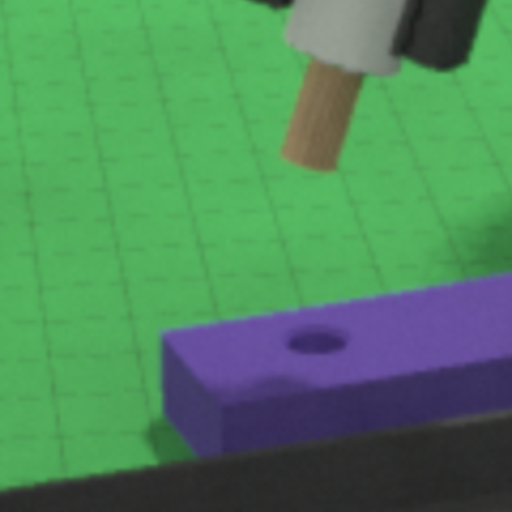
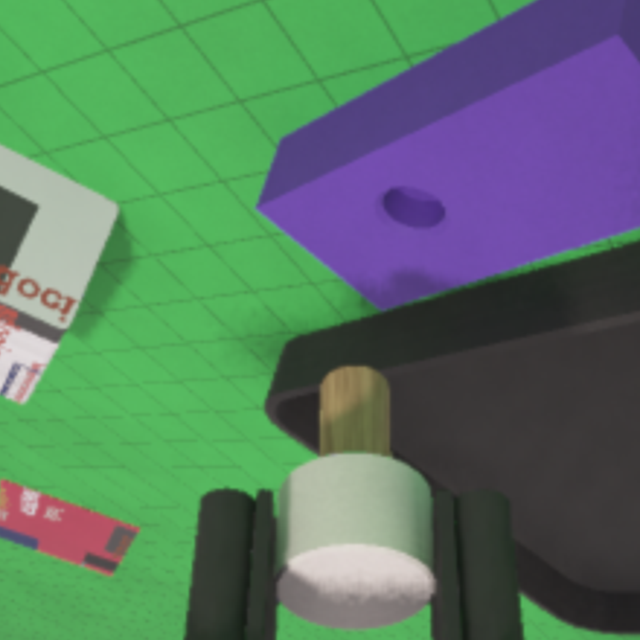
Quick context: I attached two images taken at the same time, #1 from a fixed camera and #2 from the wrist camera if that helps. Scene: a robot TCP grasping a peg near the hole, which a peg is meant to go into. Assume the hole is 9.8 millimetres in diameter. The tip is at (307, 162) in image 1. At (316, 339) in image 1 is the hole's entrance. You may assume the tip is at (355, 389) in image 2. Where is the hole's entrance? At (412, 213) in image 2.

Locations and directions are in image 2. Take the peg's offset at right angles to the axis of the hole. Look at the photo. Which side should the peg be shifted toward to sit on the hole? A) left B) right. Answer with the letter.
B

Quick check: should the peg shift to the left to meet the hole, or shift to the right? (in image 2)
It should shift to the right.

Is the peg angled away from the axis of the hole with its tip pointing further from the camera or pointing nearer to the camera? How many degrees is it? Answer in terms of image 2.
Further, 16 deg

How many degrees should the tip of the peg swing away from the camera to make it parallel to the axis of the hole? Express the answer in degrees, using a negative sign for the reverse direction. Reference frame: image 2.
-16

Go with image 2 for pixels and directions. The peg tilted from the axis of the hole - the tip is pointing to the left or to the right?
Left
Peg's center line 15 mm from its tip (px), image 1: (334, 76)
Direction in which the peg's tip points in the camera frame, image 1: [-0.27, 0.94, 0.20]
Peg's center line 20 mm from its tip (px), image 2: (354, 505)
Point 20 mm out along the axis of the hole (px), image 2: (380, 322)
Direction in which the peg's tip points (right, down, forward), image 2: [0.01, -0.79, 0.61]
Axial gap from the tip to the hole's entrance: 32 mm
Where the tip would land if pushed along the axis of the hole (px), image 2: (406, 212)
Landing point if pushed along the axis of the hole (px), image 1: (311, 338)
